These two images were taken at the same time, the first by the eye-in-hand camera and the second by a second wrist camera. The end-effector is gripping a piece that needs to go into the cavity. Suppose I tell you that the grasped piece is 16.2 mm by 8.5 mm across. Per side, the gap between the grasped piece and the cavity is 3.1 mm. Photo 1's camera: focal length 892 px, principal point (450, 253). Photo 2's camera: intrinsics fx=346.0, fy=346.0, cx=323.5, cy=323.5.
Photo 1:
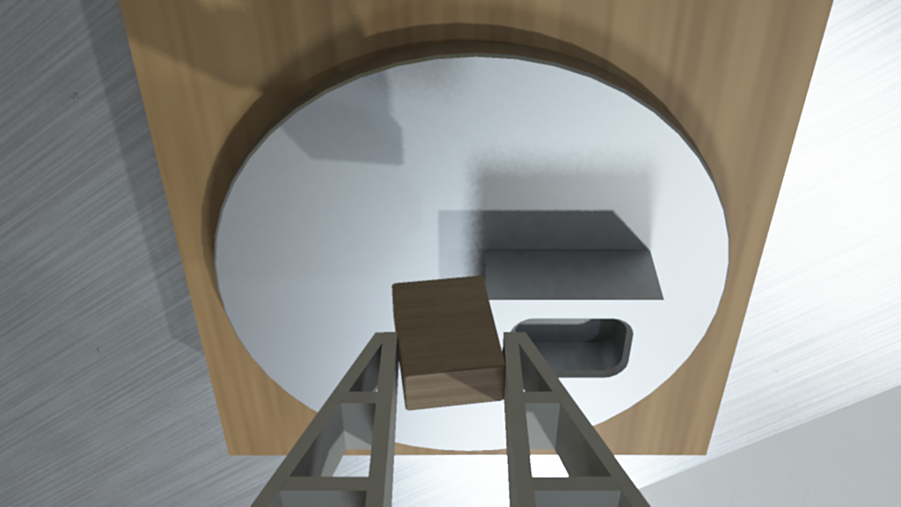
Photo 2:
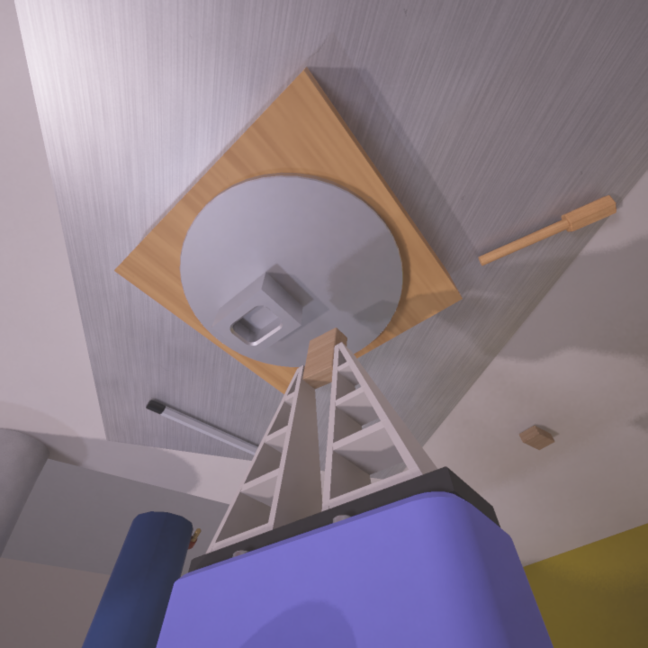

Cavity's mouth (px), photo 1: (569, 348)
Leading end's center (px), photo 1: (437, 296)
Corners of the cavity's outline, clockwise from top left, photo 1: (515, 322), (629, 322), (620, 374), (512, 374)
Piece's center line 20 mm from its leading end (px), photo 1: (453, 378)
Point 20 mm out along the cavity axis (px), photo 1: (581, 426)
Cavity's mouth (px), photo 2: (256, 326)
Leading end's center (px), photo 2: (328, 339)
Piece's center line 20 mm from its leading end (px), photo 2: (323, 373)
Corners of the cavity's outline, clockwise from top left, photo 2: (229, 328), (261, 304), (283, 324), (251, 346)
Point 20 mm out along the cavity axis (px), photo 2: (249, 355)
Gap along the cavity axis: 9 mm
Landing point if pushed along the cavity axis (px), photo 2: (328, 326)
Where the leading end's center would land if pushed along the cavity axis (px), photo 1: (438, 264)
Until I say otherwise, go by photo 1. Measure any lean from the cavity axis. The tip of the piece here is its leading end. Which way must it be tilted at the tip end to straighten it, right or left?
right
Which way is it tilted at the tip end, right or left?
left
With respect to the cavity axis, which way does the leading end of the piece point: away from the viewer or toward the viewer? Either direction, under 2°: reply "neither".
neither
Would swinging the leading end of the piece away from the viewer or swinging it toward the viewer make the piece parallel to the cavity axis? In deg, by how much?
Away, 1°
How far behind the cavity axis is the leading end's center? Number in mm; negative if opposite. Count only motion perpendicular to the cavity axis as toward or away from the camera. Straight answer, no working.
-24
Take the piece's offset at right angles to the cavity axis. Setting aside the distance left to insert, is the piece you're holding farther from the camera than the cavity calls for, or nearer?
Nearer
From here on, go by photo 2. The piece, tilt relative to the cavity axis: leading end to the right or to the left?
Right
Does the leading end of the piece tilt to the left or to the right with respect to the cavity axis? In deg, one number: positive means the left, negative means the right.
-5
